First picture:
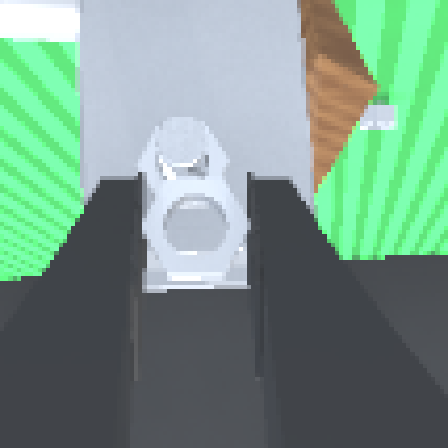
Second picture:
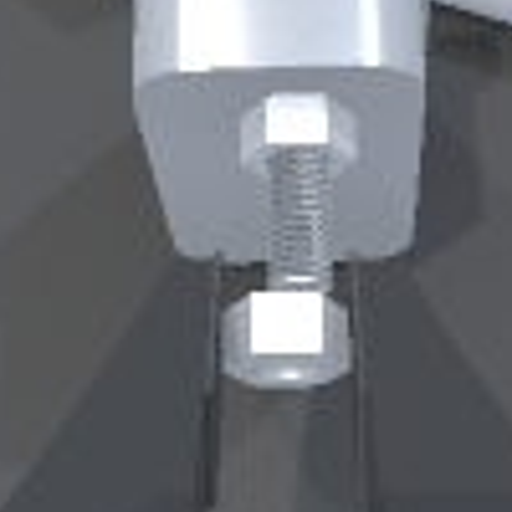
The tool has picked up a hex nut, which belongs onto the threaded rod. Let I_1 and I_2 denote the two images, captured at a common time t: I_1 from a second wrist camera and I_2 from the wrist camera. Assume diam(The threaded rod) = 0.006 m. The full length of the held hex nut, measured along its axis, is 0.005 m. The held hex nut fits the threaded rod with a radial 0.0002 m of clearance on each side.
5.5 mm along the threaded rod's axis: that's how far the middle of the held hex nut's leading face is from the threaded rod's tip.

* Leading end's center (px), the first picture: (195, 232)
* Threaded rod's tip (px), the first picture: (181, 140)
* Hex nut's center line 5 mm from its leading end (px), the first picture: (195, 225)
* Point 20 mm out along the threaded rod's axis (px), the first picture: (179, 97)
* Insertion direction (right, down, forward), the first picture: [0.02, 0.30, 0.95]
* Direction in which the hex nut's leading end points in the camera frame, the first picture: [0.02, 0.30, 0.95]
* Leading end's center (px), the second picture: (285, 310)
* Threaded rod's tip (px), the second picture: (300, 290)
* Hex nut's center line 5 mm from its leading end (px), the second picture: (285, 368)
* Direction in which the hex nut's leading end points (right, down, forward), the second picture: [0.00, -0.88, 0.47]
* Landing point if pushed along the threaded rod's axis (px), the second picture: (284, 248)
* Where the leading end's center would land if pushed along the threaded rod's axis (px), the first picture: (195, 239)
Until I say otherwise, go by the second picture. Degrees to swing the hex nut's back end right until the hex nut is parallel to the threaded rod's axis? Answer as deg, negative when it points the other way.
0
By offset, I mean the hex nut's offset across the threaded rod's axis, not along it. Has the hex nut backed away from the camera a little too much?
No
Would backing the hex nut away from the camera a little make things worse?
No
